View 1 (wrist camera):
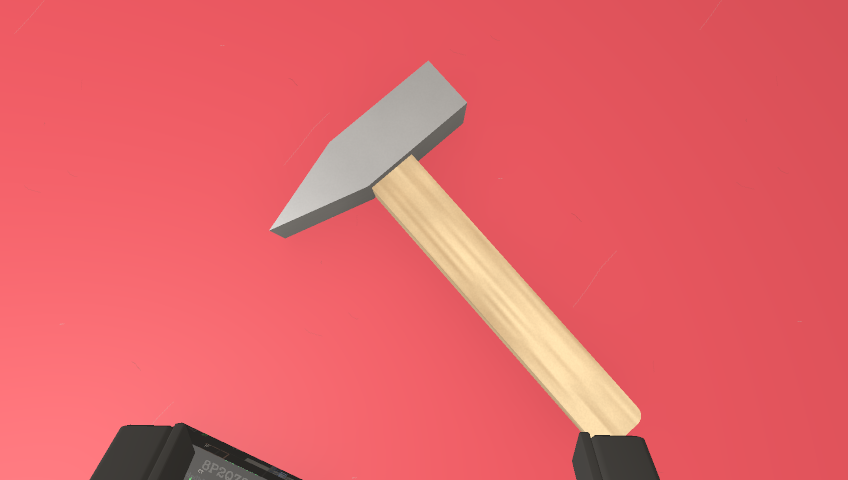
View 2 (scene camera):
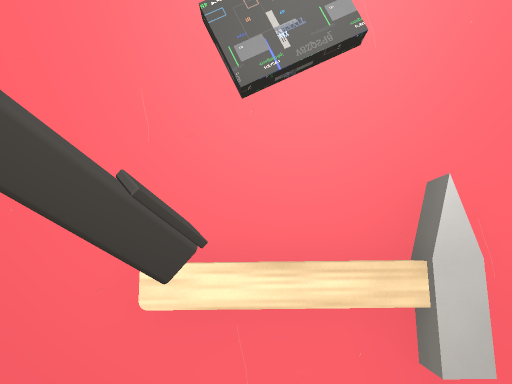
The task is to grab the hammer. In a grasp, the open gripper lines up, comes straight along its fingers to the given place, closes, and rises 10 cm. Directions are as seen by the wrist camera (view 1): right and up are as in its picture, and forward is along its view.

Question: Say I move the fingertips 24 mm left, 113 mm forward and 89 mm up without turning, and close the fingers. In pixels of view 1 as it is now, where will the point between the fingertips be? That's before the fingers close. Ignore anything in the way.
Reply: (349, 152)

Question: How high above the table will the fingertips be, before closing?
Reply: 15 mm

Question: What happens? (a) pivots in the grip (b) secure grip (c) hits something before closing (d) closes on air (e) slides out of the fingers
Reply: e
